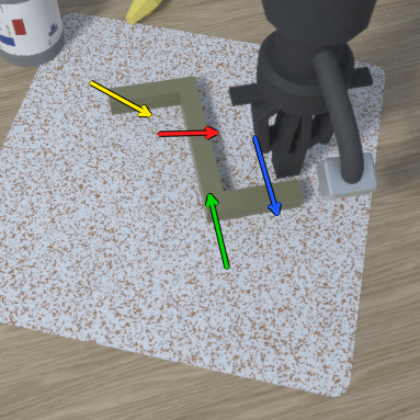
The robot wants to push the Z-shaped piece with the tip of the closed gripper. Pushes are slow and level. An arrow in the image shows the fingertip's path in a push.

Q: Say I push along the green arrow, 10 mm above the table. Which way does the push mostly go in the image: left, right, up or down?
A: up

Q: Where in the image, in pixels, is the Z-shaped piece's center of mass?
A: (200, 145)

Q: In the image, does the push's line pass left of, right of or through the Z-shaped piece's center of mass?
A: Through it

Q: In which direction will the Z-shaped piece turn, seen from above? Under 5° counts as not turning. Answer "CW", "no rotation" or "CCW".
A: no rotation
